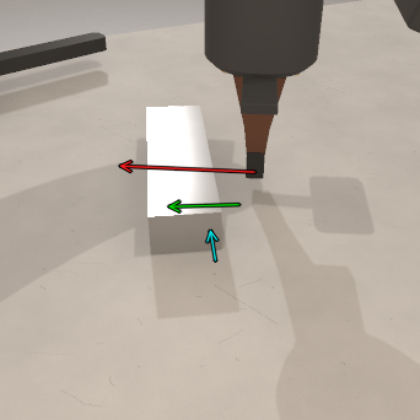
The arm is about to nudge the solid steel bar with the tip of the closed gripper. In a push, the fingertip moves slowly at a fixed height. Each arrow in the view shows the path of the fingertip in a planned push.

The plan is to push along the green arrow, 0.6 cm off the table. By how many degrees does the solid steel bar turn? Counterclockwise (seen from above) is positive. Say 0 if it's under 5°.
-25
